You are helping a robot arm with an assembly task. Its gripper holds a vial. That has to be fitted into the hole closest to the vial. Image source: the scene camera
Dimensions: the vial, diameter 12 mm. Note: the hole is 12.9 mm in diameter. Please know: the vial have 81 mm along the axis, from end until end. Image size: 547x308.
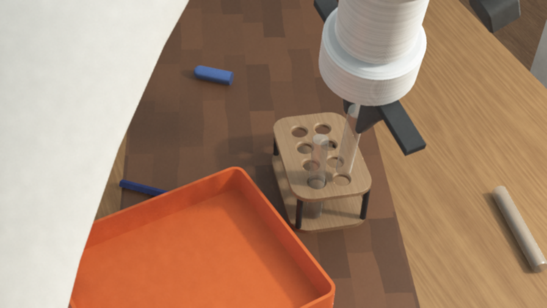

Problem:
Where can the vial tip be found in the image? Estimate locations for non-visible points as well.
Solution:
(343, 169)

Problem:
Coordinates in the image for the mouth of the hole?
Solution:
(341, 178)

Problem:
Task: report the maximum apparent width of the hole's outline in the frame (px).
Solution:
17 px

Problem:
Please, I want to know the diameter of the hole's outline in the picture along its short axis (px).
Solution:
12 px

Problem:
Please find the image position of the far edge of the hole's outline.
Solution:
(342, 173)

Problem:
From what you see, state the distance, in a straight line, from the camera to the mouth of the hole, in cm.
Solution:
59.3 cm

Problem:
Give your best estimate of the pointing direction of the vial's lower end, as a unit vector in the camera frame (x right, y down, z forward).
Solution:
[-0.03, 0.50, 0.86]

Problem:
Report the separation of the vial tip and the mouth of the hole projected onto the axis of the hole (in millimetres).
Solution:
10.1 mm

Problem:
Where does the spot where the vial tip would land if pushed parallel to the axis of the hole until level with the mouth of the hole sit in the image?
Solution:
(342, 178)

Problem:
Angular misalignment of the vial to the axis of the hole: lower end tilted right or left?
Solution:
left

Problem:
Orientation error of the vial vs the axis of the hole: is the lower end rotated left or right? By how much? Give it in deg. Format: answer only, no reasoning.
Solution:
left, 3 degrees

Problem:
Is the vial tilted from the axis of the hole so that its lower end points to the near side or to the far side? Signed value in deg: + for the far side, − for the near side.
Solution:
16

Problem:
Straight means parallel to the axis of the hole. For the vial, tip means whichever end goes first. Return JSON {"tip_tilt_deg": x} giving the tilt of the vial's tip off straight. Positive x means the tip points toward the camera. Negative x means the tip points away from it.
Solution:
{"tip_tilt_deg": -16}

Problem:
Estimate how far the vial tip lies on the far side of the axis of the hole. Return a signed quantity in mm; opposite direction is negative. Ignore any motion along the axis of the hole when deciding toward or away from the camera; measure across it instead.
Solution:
0.3
